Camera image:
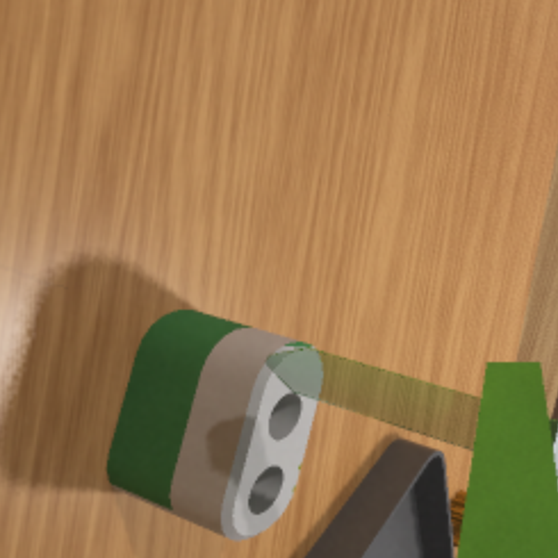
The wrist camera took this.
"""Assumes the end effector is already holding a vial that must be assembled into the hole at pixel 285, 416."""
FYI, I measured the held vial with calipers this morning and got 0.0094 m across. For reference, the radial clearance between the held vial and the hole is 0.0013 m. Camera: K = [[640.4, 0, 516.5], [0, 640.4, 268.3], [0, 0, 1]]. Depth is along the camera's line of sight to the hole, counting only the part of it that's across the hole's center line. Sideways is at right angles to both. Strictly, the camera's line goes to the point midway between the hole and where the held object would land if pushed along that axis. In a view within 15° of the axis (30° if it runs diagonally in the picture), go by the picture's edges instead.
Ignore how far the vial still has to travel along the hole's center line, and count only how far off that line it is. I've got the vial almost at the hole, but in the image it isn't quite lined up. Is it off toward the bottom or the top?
top

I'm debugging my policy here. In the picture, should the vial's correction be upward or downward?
Downward

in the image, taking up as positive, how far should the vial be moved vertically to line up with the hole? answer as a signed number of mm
-11 mm

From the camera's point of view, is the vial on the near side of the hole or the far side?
The near side.

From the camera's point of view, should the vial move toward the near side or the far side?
Toward the far side.
